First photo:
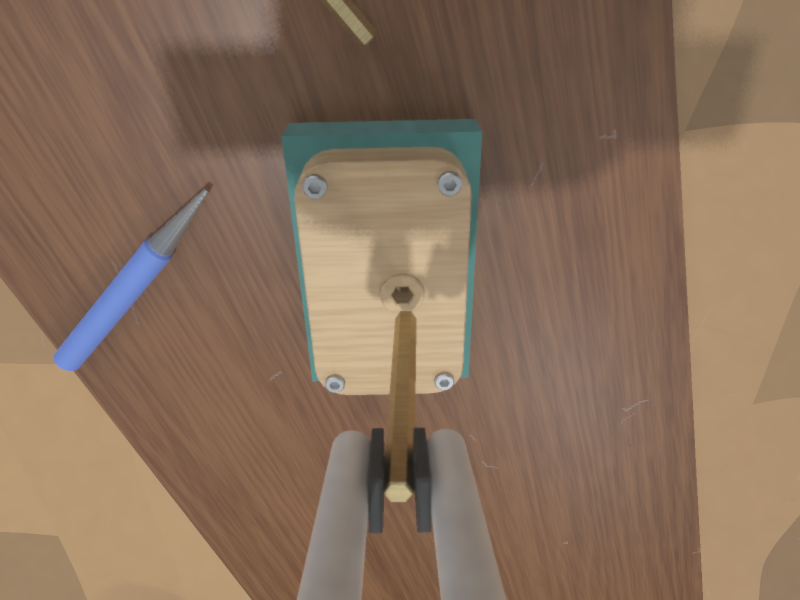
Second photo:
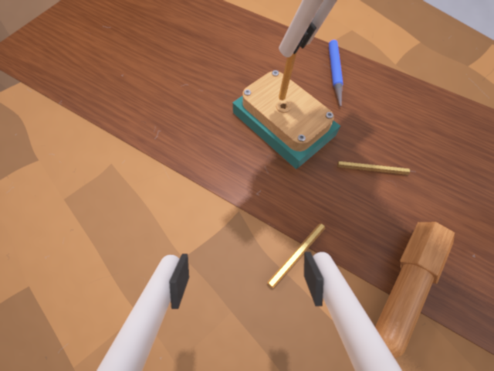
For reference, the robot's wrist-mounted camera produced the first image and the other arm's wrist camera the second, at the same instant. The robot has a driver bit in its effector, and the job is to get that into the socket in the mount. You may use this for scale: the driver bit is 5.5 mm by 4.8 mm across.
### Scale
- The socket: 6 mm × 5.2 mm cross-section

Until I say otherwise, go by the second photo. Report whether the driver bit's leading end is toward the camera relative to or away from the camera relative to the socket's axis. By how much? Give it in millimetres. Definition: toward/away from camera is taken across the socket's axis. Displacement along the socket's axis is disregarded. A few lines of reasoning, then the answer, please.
The second photo: tip at (281, 98), socket at (283, 105)
The first photo: tip at (405, 318), socket at (402, 296)
Let g be the gap along the axis, d the offset away from the second photo's camera, and s the offset to the right in the second photo
s ≈ -2.5 mm
In the second photo it looks 5.2 mm out along the axis: 0.67 g + 0.75 d + 0.01 s = 5.2
In the first photo it looks 0.7 mm across the axis (right is positive): -0.81 d - 0.59 s = 0.7
Solving: g = 6.7 mm, d = 1.0 mm
Answer: 1.0 mm away
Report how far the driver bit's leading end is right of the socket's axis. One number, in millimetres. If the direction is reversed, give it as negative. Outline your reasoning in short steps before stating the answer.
Tip at (281, 98), socket at (283, 105)
Gap along the axis ≈ 6.8 mm
Pushed straight in, it lands at (280, 104)
Its miss has a component of 3.2 px left
Scale that way ≈ 1.26 px/mm
Offset = 3.2 / 1.26 = 2.5 mm
Answer: -2.5
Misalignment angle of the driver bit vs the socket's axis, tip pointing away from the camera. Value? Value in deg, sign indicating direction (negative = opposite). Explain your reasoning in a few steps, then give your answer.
Tip at (281, 98)
30 mm back along its center line: (289, 67)
If it were straight, that would be at (287, 67)
The difference has a component of 0.8 px away from the camera
At about 1.05 px/mm, that's 0.8 / 1.05 = 0.8 mm
Its tail end leans asin(0.8 / 30) = 2° that way, so its tip points toward the camera
Answer: -2
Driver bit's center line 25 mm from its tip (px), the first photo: (403, 378)
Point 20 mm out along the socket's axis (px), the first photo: (403, 339)
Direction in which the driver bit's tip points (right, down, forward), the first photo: [0.03, -0.50, 0.87]
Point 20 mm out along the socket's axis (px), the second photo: (287, 87)
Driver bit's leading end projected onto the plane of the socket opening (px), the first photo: (405, 304)
